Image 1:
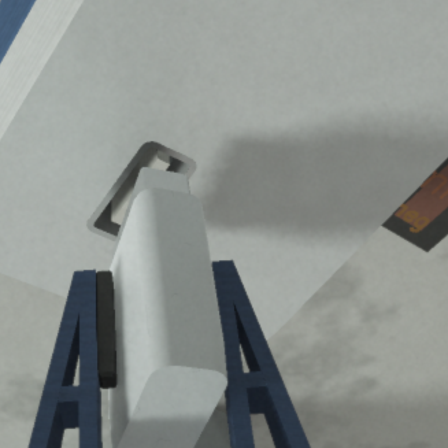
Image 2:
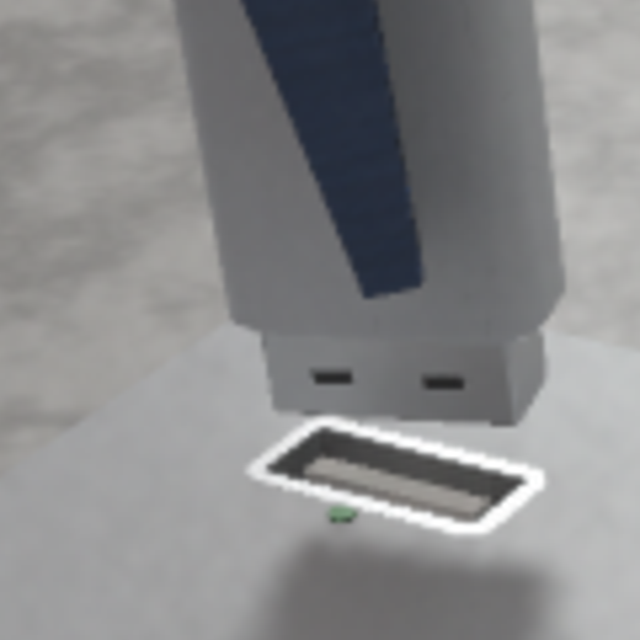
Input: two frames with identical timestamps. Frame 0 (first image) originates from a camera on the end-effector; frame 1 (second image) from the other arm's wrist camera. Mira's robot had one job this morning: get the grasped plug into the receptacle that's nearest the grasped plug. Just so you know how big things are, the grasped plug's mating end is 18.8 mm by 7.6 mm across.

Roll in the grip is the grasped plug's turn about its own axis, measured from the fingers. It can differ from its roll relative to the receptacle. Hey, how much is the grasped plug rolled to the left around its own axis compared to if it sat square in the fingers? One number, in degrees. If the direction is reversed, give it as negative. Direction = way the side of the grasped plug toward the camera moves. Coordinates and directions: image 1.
-19
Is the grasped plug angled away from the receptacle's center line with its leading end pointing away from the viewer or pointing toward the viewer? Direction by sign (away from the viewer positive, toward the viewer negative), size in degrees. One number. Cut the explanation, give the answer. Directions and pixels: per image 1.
-2
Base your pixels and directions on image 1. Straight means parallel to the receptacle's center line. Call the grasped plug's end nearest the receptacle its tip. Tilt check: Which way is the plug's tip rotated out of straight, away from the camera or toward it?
The tip is rotated 2° toward the camera.
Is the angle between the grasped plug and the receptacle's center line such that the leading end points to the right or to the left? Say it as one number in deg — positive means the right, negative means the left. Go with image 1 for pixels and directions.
-1
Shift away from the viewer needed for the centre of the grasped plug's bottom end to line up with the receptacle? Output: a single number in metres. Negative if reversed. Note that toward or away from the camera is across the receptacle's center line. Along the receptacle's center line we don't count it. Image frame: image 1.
+0.0018
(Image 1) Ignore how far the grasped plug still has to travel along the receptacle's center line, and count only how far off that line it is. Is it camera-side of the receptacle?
Yes.
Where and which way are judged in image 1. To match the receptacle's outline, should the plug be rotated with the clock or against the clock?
with
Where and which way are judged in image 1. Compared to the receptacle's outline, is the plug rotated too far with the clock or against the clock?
against
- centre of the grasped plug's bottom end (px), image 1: (148, 214)
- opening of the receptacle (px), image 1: (140, 196)
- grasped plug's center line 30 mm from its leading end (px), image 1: (162, 362)
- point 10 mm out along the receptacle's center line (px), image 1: (142, 235)
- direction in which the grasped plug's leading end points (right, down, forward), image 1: [-0.10, -0.69, 0.71]
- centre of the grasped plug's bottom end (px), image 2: (410, 395)
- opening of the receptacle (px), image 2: (395, 475)
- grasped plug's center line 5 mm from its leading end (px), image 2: (401, 333)
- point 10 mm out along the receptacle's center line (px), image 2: (382, 353)
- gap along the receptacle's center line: 0.0070 m
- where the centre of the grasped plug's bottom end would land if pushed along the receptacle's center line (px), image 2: (419, 481)
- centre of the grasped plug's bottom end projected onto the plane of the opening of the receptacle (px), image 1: (146, 187)
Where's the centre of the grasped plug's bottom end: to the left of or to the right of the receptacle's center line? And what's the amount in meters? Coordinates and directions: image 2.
right, 0.0017 m
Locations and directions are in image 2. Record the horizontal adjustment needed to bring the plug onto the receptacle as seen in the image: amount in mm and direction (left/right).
1.7 mm left
